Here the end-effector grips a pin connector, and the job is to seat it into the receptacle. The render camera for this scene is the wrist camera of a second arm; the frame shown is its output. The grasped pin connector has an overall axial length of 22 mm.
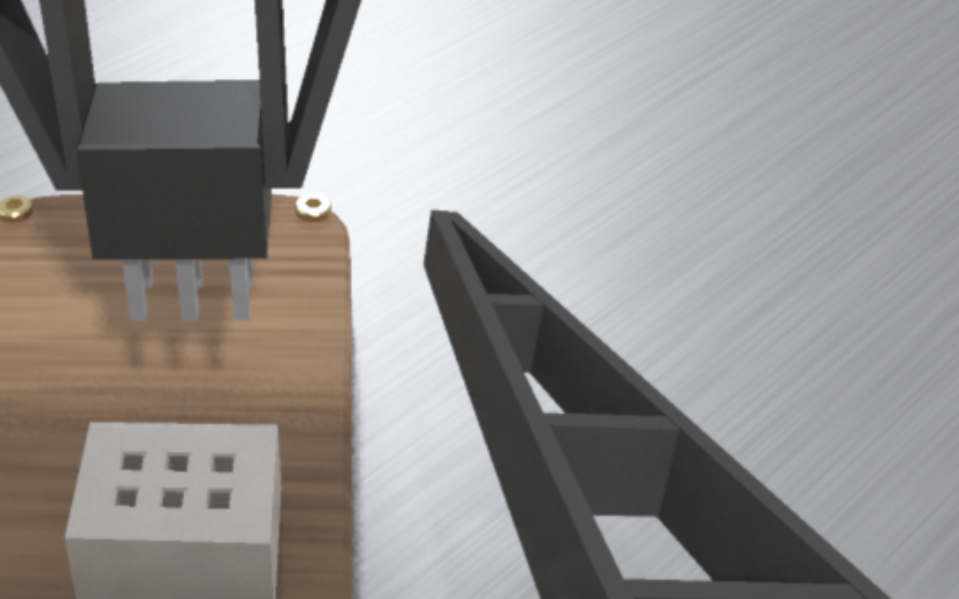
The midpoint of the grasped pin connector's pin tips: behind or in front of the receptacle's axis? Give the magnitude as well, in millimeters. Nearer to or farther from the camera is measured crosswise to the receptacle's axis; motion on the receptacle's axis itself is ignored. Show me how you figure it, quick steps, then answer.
Lower end at [192, 298], receptacle at [175, 479]
Gap along the axis ≈ 25.8 mm
Pushed straight in, it lands at [211, 480]
Its miss has a component of 5.8 px toward the viewer
Scale that way ≈ 7.03 px/mm
Offset = 5.8 / 7.03 = 0.8 mm
=> in front, 0.8 mm
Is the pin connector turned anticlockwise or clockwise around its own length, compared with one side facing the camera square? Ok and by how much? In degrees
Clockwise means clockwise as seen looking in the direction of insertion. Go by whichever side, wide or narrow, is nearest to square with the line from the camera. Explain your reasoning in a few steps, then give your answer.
Across its lower end, its midline runs from [134, 298] to [251, 298]
Square to the camera, that would run from [134, 304] to [251, 292]
So it's rolled about 9° clockwise
=> clockwise, 9 degrees
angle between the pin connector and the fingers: 0 degrees
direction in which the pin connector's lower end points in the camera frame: [0.08, 0.85, 0.52]
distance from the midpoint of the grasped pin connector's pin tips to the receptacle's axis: 4.0 mm
